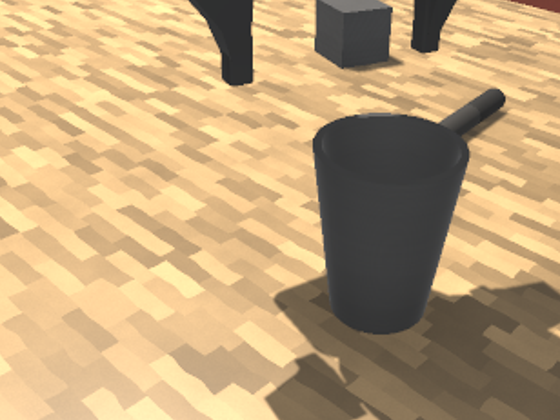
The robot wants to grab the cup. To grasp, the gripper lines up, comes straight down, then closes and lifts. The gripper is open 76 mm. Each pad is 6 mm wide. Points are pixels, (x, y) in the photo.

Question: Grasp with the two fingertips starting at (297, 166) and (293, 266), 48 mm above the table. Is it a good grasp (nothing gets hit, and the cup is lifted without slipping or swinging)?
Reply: No.
